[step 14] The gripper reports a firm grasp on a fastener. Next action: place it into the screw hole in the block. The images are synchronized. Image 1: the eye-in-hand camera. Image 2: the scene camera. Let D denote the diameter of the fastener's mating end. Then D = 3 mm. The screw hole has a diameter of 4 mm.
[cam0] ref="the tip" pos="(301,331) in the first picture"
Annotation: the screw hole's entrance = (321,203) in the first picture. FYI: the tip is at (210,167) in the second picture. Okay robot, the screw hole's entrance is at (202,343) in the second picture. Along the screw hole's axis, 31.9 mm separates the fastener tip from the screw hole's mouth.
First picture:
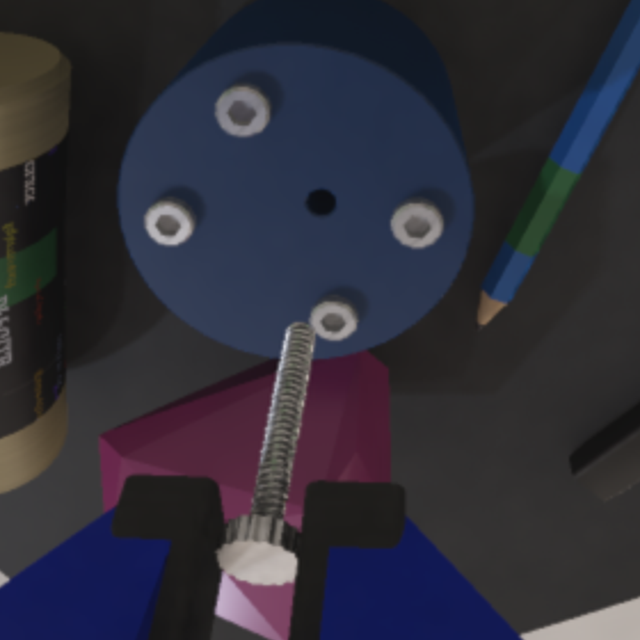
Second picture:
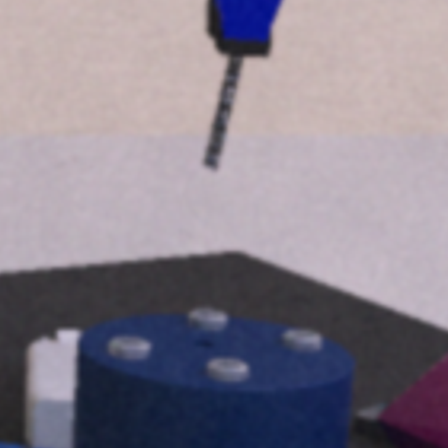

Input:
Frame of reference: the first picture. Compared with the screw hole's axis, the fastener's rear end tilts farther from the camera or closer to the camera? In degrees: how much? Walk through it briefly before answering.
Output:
If it were straight, the fastener would be seen about 35° from end-on
It's seen about 44° from end-on
Its rear end leans 44 - 35 = 9° farther from the camera, so its tip points closer to the camera
=> 9° farther

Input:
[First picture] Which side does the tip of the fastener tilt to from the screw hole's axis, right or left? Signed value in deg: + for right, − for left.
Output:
1

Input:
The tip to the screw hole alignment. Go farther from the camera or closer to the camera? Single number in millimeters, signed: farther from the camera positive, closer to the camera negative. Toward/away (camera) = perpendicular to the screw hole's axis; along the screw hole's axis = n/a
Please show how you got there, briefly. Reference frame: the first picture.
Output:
The first picture: tip at (301,331), screw hole at (321,203)
The second picture: tip at (210,167), screw hole at (202,343)
Let g be the gap along the axis, d the offset away from the first picture's camera, and s the offset to the right in the first picture
s ≈ 0.4 mm
In the first picture it looks 13.1 mm out along the axis: 0.43 g + 0.9 d = 13.1
In the second picture it looks 30.9 mm out along the axis: 0.97 g - 0.02 d + 0.26 s = 30.9
Solving: g = 31.7 mm, d = -0.6 mm
=> 0.6
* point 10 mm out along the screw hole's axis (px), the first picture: (315,236)
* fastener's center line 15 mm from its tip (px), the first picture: (279,448)
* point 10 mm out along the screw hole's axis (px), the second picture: (205,288)
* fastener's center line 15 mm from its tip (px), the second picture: (229,85)
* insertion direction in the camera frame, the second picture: [-0.11, 0.93, 0.35]
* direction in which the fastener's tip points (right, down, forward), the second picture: [-0.28, 0.90, 0.35]
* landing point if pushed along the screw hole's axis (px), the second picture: (198,342)
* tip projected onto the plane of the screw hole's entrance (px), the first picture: (325,199)

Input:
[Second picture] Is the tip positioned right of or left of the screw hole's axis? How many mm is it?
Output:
0.6 mm left

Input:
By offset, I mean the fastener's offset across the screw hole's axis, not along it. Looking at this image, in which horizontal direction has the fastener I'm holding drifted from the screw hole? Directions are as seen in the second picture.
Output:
To the left.
